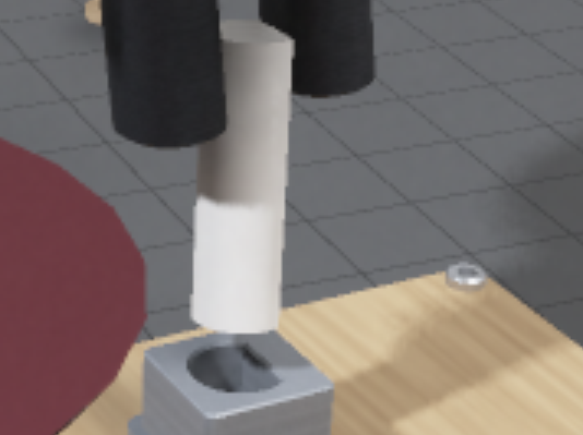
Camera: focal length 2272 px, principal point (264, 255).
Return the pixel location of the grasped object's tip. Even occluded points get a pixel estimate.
(239, 316)
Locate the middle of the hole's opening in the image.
(238, 366)
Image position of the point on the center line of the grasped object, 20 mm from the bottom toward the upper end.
(245, 182)
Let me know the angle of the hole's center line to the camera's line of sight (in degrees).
60
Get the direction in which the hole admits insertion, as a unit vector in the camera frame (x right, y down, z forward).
[-0.05, 0.88, 0.46]
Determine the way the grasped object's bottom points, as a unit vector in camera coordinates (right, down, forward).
[-0.05, 0.94, 0.33]
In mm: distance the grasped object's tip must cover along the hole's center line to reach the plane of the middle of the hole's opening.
7 mm
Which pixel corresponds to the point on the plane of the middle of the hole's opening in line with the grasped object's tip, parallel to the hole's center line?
(236, 360)
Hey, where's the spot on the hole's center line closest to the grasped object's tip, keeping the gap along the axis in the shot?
(240, 322)
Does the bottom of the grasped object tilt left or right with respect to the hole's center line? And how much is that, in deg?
0°
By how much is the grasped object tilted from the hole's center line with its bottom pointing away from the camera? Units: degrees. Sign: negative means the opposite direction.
-8
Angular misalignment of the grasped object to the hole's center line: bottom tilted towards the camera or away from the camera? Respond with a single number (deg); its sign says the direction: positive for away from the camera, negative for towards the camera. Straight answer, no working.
-8
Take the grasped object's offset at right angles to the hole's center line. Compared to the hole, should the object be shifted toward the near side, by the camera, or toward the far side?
Toward the near side, 2 mm.
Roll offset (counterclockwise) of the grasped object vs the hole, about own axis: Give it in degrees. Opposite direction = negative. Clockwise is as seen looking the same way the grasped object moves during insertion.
-9
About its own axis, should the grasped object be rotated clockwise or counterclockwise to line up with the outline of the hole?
counterclockwise
